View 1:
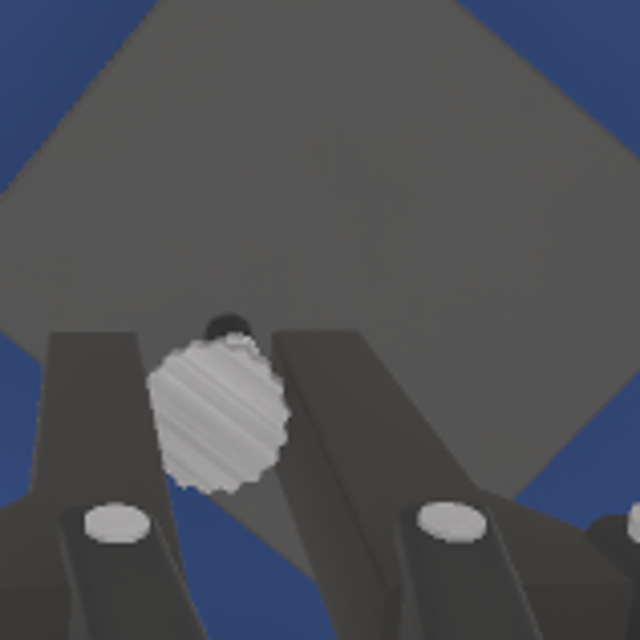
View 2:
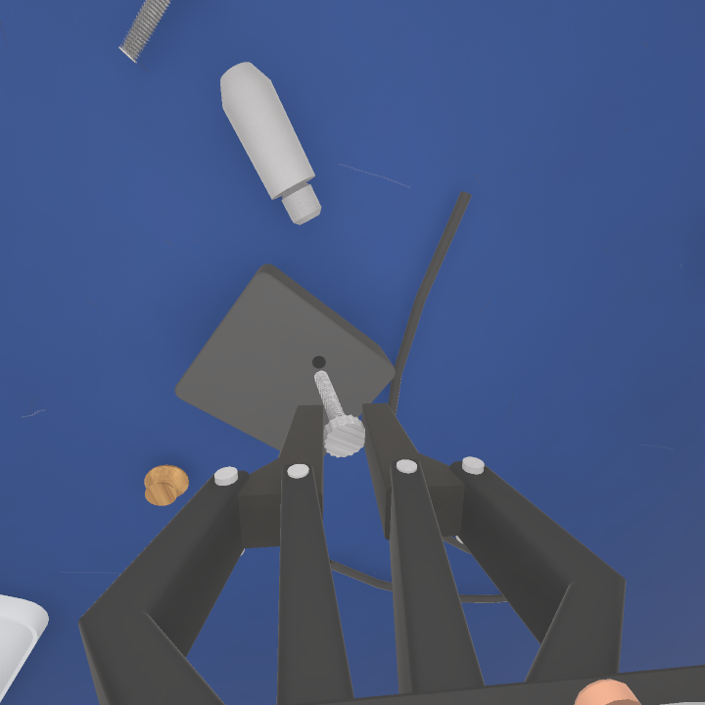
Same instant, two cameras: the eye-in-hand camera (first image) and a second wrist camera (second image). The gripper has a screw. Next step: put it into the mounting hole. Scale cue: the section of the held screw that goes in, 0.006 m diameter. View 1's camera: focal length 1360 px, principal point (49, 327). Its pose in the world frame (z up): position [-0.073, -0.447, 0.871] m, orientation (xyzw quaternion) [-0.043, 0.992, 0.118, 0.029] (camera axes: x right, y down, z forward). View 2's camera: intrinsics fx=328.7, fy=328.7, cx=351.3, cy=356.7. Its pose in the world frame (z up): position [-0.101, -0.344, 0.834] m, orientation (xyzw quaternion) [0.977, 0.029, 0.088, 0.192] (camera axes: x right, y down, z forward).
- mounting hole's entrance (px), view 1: (228, 336)
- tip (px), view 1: (236, 357)
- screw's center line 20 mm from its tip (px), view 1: (226, 384)
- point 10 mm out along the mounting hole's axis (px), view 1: (233, 355)
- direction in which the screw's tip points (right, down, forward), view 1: [0.19, -0.12, 0.97]
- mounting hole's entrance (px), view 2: (319, 362)
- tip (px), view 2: (320, 376)
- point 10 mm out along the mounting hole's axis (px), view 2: (320, 371)
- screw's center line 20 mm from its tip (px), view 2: (331, 404)
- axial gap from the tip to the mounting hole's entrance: 13 mm
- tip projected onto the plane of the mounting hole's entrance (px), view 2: (318, 363)
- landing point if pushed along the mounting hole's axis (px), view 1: (230, 331)
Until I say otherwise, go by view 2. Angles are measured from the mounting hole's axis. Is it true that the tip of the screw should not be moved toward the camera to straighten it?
Yes
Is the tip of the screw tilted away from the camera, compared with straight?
No
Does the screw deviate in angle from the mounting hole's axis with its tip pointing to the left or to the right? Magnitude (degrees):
left, 6°
